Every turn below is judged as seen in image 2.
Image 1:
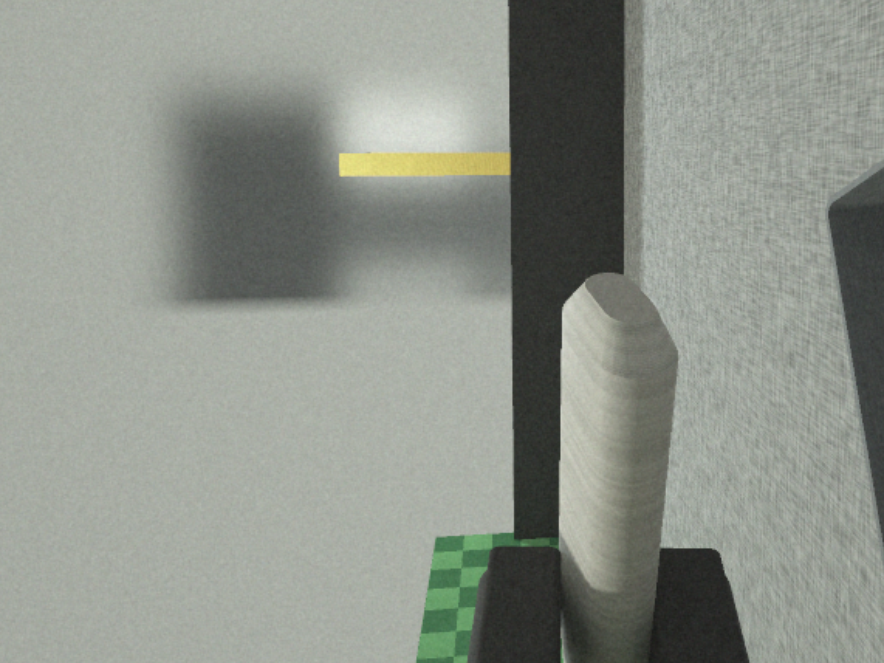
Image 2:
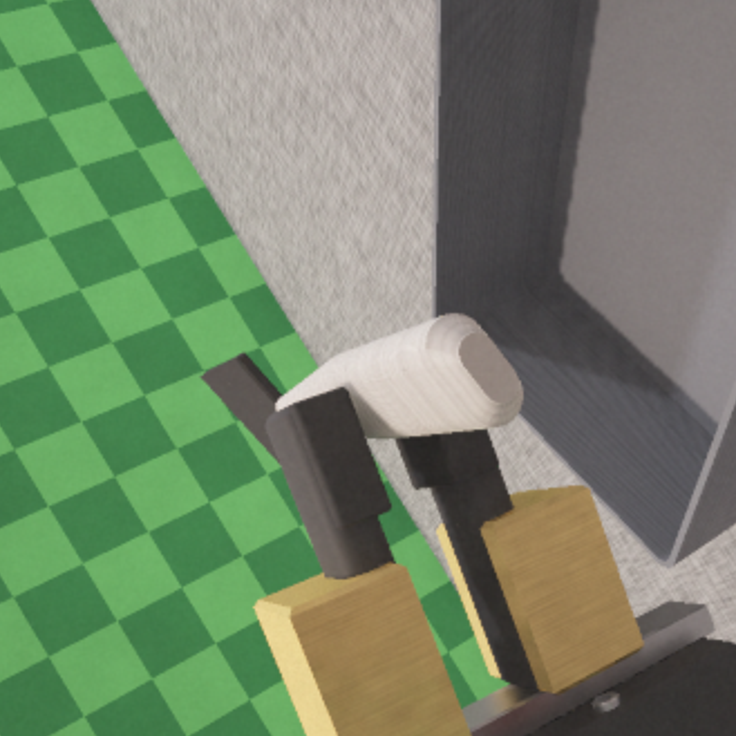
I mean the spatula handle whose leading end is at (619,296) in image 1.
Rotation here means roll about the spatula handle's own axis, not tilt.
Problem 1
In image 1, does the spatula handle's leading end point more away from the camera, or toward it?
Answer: Toward
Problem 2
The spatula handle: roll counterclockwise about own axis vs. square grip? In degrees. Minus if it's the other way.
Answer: 21
